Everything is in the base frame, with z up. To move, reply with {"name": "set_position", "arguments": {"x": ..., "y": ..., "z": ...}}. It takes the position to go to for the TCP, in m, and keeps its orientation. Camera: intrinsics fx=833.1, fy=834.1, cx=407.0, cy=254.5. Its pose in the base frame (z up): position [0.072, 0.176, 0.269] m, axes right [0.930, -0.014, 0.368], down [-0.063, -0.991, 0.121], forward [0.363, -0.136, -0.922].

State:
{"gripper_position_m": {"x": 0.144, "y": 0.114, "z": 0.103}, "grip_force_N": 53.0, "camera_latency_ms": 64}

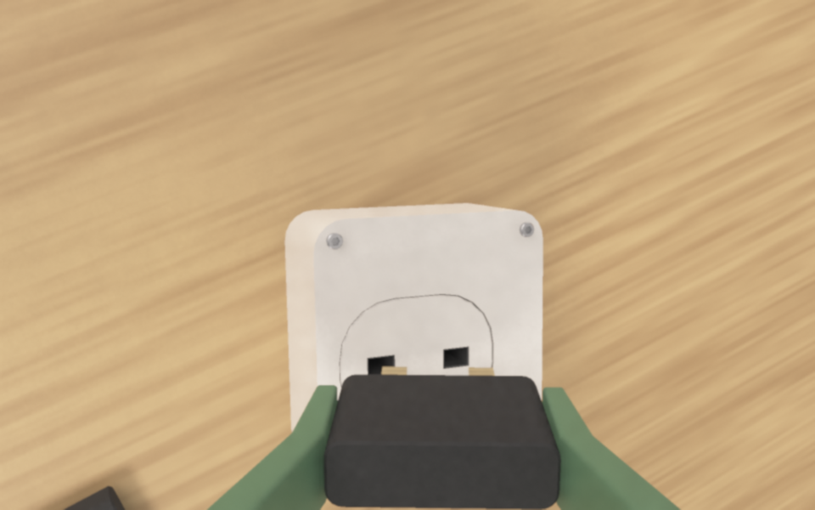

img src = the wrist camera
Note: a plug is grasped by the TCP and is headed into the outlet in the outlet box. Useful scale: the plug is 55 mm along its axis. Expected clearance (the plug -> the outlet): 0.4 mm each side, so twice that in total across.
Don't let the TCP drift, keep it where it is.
{"name": "set_position", "arguments": {"x": 0.144, "y": 0.114, "z": 0.103}}

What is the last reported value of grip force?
53.0 N

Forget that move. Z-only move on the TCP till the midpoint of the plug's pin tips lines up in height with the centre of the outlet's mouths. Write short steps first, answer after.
Now at {"x": 0.144, "y": 0.114, "z": 0.103}
Move by {"x": 0.000, "y": 0.000, "z": -0.013}
x: 0.144 + 0.000 = 0.144
y: 0.114 + 0.000 = 0.114
z: 0.103 - 0.013 = 0.090
Answer: {"name": "set_position", "arguments": {"x": 0.144, "y": 0.114, "z": 0.090}}
